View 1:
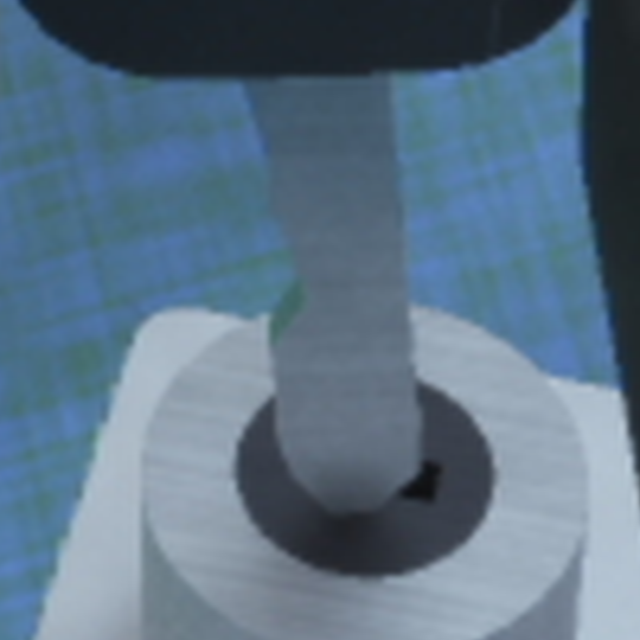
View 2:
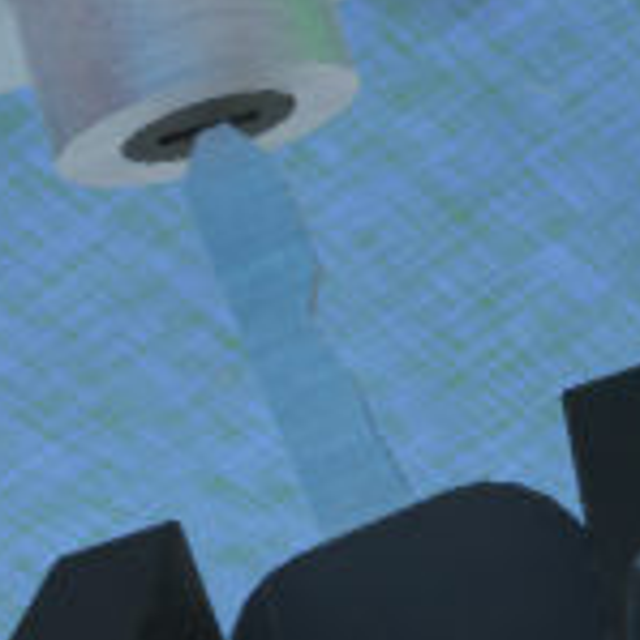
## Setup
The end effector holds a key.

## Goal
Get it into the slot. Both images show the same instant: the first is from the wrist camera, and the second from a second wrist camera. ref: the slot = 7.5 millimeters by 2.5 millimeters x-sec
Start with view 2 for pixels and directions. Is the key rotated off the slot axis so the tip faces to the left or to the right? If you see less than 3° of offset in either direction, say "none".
Left
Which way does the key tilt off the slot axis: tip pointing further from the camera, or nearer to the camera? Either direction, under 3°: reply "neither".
neither
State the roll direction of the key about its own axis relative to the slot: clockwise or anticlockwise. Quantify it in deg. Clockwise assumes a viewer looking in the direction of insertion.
Anticlockwise, 12°
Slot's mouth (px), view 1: (364,470)
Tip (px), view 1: (351,495)
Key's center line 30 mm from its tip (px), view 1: (310,52)
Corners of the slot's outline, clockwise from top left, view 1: (297,436), (442,465), (433,504), (286,475)
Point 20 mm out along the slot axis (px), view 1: (376,184)
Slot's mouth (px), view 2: (209,127)
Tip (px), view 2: (215,131)
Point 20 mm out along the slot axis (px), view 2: (289,389)
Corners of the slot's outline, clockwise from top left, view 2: (158,136), (259,108), (259,118), (159,146)
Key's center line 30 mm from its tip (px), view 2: (375,523)
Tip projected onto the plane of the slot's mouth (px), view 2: (210,115)
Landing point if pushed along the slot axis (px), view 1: (350,512)
